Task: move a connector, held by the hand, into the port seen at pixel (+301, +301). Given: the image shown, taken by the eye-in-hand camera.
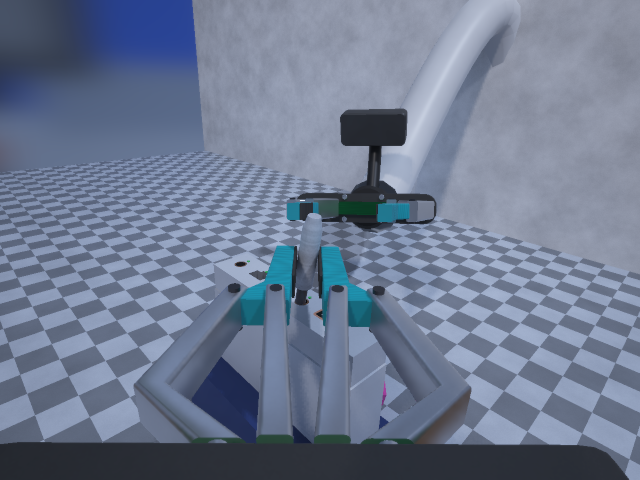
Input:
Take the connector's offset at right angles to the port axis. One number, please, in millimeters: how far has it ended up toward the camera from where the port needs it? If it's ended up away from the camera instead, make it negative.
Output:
+11.7 mm
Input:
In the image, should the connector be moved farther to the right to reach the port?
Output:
Yes
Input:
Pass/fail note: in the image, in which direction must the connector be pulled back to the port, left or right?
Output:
Right
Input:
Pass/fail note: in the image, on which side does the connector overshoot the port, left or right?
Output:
Left
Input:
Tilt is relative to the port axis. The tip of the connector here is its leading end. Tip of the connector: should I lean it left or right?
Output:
Right.
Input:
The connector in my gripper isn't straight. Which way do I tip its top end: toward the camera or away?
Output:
Away from the camera.
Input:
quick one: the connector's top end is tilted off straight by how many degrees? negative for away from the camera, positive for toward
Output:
+6°
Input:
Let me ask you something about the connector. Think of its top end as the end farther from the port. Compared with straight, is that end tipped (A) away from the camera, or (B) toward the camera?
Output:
B
